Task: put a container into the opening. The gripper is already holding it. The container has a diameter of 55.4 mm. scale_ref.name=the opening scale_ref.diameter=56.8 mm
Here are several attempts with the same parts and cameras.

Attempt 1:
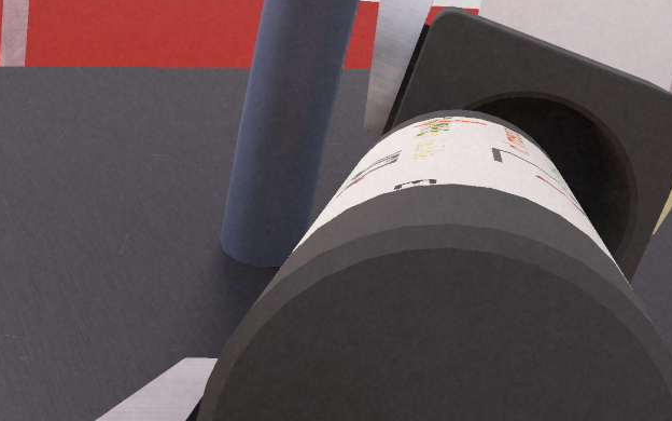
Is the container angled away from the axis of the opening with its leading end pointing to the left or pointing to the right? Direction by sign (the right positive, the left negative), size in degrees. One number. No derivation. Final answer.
0.3
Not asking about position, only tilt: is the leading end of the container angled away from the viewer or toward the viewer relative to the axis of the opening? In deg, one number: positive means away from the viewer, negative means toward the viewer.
3.0
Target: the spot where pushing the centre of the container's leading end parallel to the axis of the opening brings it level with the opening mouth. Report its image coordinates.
[456, 204]

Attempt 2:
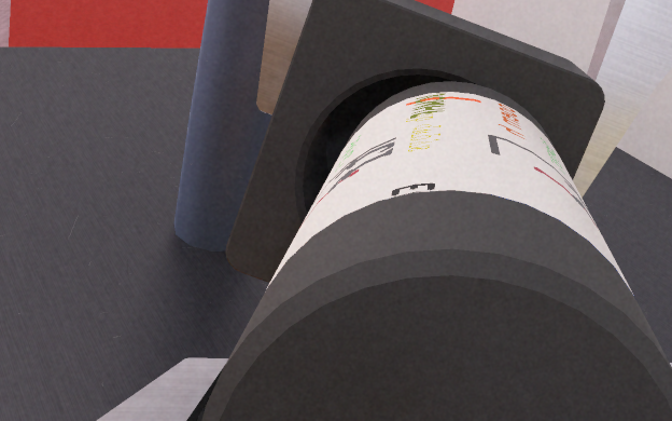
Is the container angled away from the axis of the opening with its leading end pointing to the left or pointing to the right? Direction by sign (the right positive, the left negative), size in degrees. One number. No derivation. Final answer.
0.0
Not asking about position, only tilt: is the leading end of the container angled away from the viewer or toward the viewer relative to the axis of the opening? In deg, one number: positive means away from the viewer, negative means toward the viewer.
-0.6
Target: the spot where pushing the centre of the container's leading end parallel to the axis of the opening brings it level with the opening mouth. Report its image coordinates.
[449, 191]

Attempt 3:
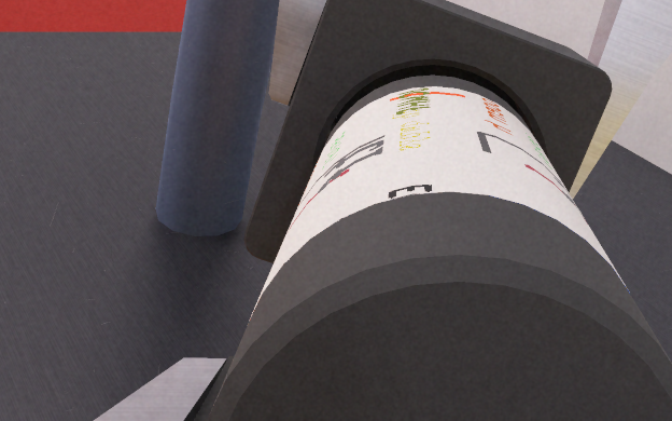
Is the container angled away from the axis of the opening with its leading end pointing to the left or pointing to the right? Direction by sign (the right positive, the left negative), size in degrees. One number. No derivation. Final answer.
0.1
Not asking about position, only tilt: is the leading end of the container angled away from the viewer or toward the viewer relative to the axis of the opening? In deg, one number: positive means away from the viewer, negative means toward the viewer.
-0.2
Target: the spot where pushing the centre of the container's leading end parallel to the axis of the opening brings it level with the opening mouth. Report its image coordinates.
[430, 176]

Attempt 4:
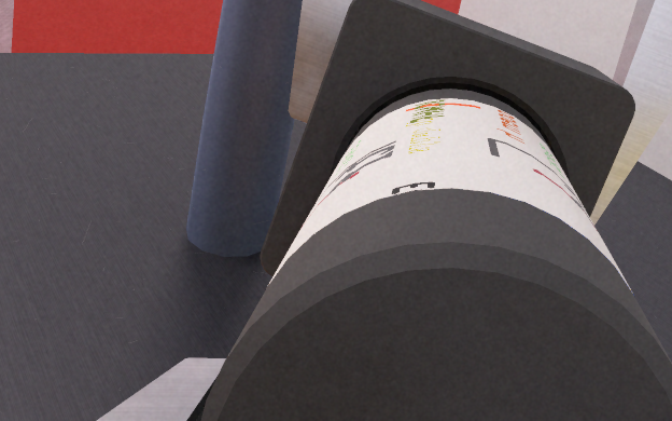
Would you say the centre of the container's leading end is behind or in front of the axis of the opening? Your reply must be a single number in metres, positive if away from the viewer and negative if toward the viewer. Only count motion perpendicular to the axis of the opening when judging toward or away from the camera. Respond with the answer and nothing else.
-0.0001
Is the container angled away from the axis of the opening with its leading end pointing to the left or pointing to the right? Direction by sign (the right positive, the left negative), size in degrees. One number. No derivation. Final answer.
0.0
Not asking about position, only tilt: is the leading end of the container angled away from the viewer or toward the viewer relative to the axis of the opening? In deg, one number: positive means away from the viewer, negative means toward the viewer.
0.3
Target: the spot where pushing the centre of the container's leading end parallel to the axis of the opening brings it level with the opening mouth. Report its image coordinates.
[448, 195]

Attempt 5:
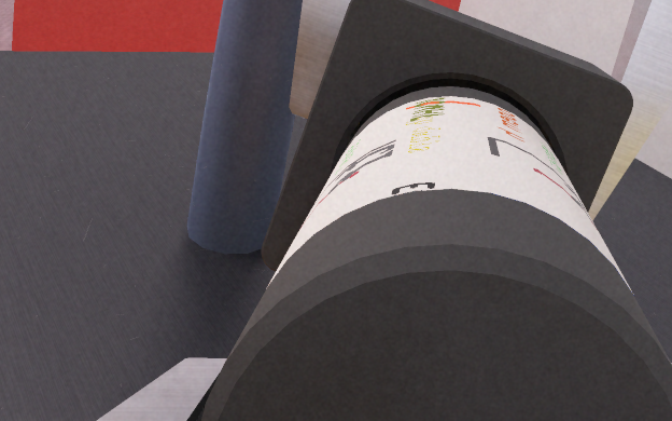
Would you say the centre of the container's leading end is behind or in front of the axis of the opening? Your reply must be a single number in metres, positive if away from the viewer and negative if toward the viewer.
0.0000
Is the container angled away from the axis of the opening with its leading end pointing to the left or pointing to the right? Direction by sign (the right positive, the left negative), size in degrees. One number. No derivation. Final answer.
0.0
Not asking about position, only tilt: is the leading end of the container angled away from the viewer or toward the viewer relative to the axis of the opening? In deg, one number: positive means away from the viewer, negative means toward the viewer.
0.0
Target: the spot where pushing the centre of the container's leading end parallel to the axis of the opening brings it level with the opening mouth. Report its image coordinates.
[448, 191]
